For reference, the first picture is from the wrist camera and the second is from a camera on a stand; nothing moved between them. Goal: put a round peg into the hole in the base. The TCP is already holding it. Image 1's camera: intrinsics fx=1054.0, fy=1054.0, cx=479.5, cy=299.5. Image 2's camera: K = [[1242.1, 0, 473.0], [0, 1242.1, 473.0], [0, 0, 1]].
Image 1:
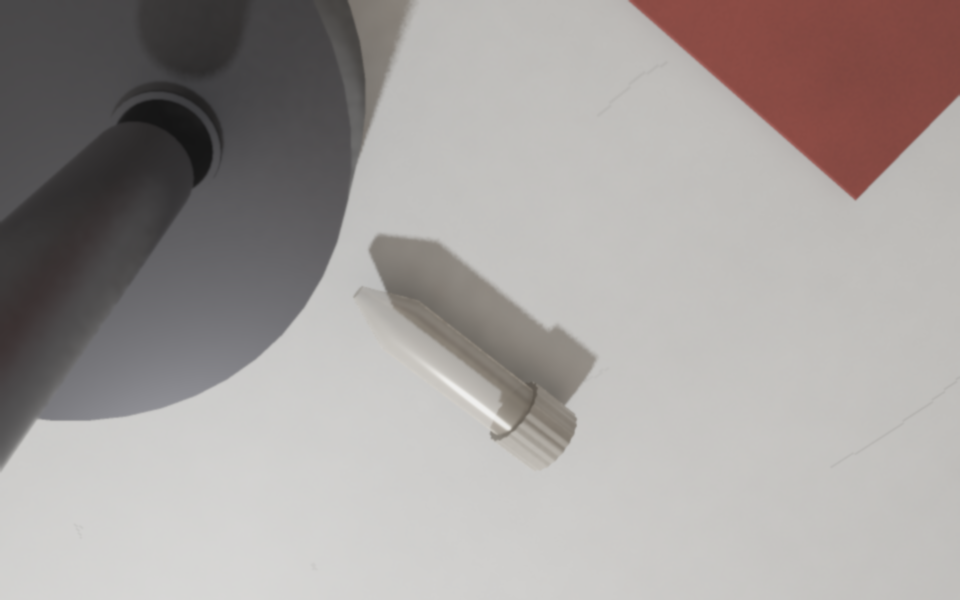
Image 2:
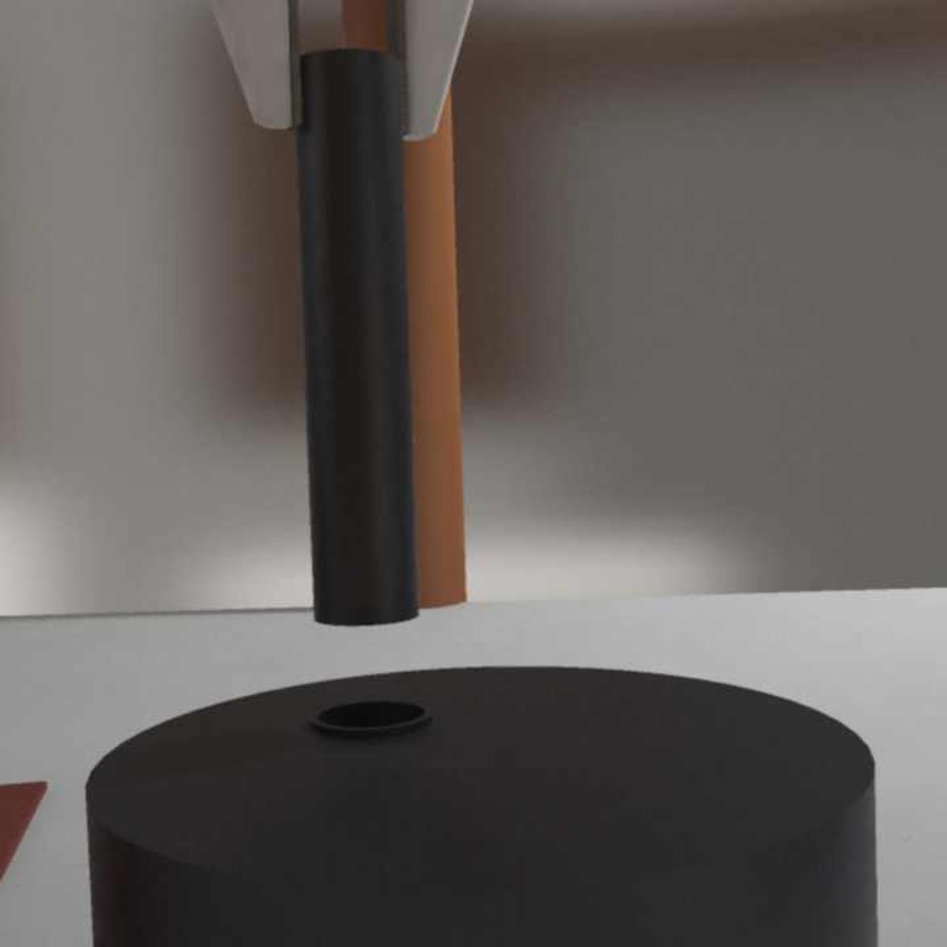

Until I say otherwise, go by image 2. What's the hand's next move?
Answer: It's lined up and straight, so guide it straight in.
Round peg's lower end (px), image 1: (140, 173)
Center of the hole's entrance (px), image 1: (163, 147)
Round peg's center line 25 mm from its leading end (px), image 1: (93, 225)
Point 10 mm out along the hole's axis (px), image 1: (149, 164)
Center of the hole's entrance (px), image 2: (371, 714)
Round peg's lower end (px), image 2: (366, 616)
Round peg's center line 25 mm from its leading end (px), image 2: (361, 462)
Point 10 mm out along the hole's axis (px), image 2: (368, 653)
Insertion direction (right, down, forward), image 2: [0.03, 1.00, 0.05]
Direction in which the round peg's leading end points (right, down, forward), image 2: [0.03, 1.00, 0.06]
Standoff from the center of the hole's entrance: 15.9 mm
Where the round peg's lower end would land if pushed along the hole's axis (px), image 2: (370, 714)
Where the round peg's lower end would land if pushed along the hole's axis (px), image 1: (163, 146)
